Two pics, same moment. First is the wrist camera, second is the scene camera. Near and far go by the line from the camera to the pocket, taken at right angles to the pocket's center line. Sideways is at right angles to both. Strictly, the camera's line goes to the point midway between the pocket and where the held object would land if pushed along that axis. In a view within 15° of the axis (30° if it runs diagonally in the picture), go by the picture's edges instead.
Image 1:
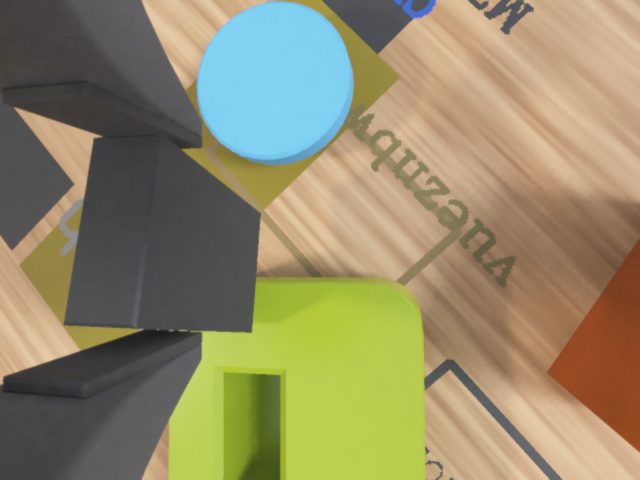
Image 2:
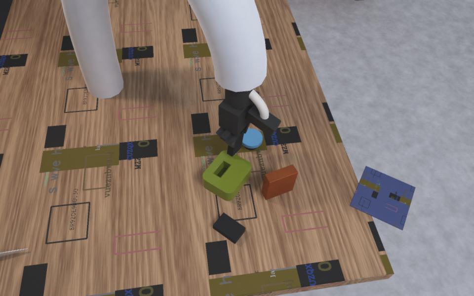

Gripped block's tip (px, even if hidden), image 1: [234, 271]
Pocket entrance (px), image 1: [248, 442]
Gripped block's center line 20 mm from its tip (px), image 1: [197, 257]
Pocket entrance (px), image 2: [222, 168]
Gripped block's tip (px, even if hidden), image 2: [234, 150]
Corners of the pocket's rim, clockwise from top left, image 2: [223, 160], [230, 164], [220, 176], [213, 172]
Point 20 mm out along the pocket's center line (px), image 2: [222, 162]
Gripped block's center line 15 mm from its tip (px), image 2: [235, 145]
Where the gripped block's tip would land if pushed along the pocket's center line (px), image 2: [233, 151]
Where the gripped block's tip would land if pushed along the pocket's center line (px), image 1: [238, 271]
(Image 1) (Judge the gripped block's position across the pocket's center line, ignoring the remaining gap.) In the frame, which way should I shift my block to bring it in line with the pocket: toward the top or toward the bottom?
bottom
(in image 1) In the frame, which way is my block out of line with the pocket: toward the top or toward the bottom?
top
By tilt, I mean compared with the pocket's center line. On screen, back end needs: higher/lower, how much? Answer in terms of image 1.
Lower, 8.6°
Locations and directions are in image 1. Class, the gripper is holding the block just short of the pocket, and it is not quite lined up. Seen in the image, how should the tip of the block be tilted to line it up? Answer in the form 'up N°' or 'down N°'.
up 8.6°
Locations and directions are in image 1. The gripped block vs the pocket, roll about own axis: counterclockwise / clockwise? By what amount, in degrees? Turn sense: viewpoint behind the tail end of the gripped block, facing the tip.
0.8° clockwise
